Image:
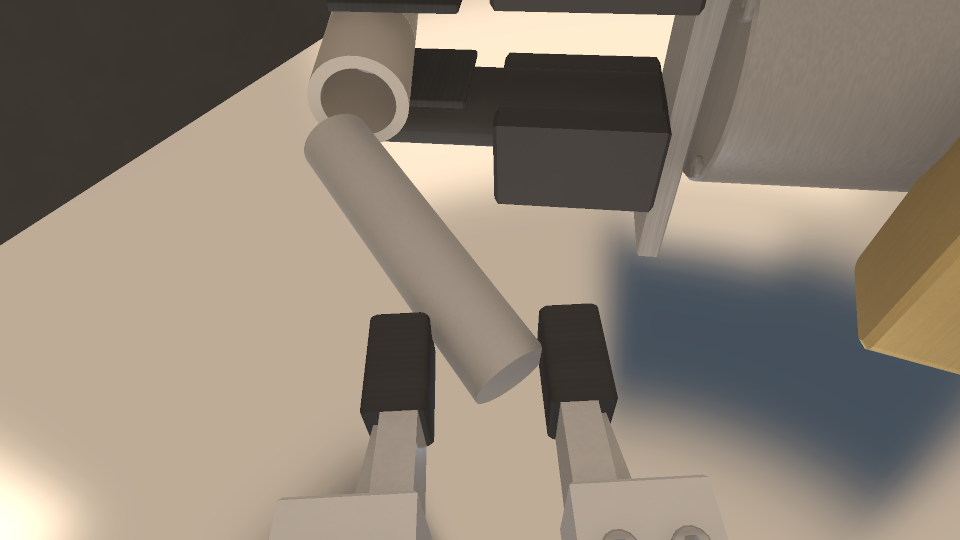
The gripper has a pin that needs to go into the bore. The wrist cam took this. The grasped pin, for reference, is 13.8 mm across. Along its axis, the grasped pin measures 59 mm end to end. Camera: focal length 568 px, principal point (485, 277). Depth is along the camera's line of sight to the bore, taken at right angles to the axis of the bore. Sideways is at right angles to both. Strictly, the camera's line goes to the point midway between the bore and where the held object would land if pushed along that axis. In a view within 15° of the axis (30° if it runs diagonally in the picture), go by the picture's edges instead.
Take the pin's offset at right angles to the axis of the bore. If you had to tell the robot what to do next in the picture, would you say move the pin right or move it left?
I'd say move it right.
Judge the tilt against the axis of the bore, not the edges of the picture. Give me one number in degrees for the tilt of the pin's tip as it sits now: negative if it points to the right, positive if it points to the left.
+35°
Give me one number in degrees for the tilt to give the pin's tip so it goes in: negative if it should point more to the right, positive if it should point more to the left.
-35°
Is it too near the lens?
No
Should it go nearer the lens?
Yes
